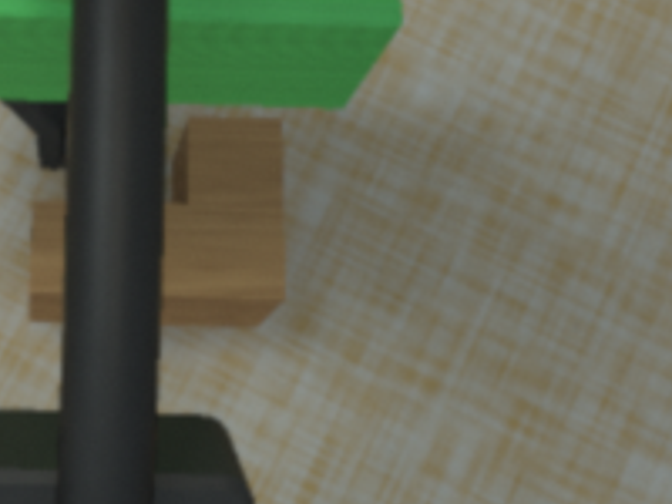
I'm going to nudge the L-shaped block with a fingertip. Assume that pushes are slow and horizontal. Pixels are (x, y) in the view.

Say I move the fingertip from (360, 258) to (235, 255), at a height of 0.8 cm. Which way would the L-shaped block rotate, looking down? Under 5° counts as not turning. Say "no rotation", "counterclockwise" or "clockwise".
no rotation

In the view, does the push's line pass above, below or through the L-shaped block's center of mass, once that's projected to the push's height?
Through it

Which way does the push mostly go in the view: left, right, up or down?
left
